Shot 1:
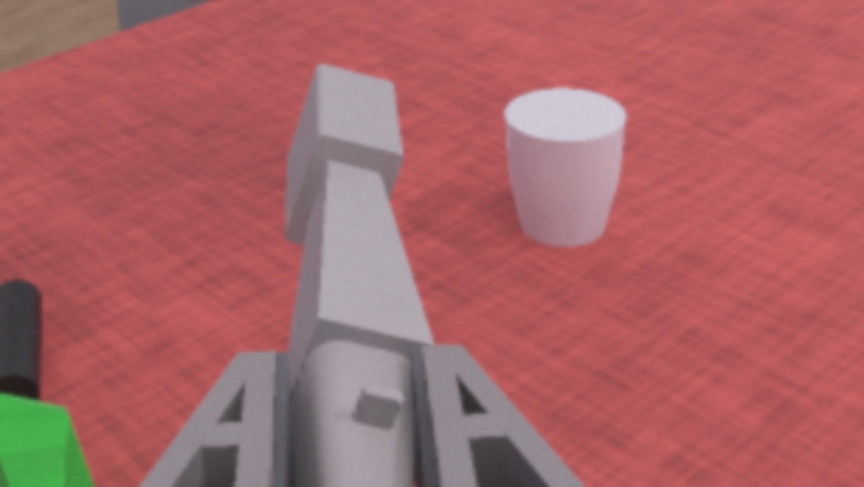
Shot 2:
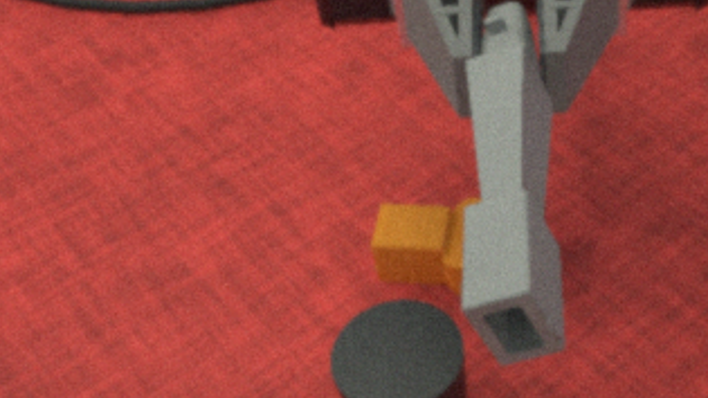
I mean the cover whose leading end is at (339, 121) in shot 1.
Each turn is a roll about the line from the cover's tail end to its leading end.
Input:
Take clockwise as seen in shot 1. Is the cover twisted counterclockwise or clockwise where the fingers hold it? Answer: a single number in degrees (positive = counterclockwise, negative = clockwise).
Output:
-19

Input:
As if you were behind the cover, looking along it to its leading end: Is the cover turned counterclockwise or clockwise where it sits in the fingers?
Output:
Clockwise
